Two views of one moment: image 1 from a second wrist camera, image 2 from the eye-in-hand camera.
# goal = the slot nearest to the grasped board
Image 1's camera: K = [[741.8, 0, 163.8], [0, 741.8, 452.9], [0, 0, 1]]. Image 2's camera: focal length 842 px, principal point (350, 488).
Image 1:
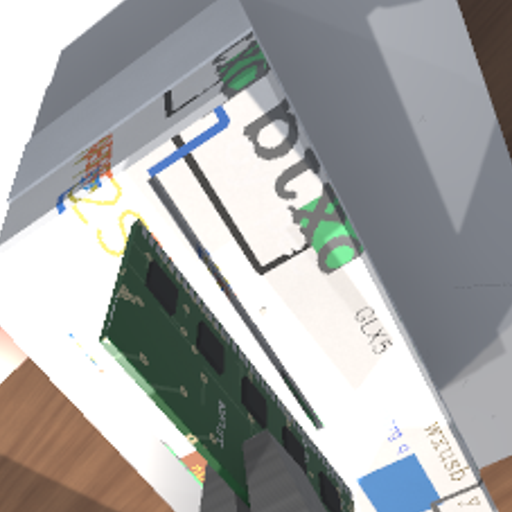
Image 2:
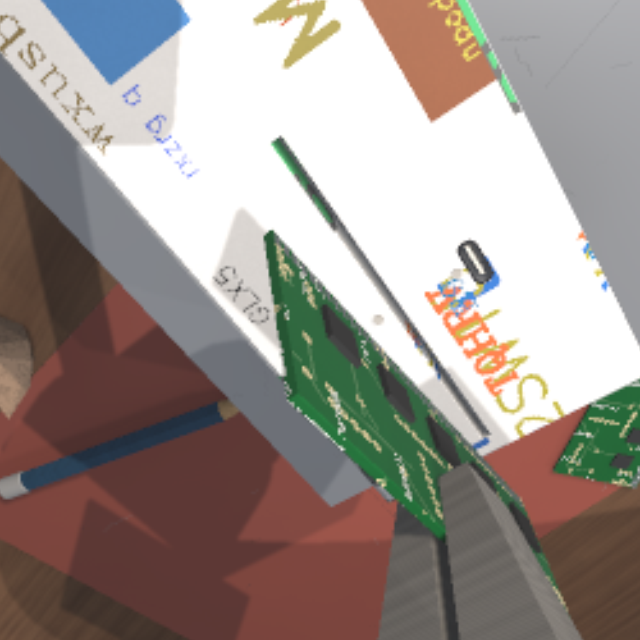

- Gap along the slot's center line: 23.5 mm
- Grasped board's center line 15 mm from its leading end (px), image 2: (430, 443)
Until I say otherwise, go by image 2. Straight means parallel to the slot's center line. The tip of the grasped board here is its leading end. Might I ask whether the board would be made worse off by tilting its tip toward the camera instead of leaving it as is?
Yes
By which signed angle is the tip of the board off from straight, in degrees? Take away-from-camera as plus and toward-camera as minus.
-2.5°
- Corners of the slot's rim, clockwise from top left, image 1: (151, 186), (159, 181), (322, 423), (315, 427)
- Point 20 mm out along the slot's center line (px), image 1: (258, 370)
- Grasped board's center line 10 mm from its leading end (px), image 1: (255, 401)
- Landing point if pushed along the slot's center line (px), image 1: (242, 312)
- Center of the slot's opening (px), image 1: (247, 319)
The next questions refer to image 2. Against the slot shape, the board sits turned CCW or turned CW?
CCW
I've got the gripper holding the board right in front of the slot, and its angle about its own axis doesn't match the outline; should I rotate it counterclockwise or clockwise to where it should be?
Rotate it 3.9° clockwise.
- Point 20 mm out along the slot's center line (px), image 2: (404, 367)
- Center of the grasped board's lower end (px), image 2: (412, 387)
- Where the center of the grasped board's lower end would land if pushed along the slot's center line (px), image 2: (401, 317)
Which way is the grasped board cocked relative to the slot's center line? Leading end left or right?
Left
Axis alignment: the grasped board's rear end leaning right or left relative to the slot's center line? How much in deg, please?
Right, 5.7 deg
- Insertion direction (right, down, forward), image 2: [-0.04, -0.67, 0.74]
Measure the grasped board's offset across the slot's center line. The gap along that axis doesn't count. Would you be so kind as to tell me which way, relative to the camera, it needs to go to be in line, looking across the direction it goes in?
Toward the camera
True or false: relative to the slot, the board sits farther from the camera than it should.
True
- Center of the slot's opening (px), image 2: (395, 309)
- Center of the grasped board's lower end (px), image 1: (255, 372)
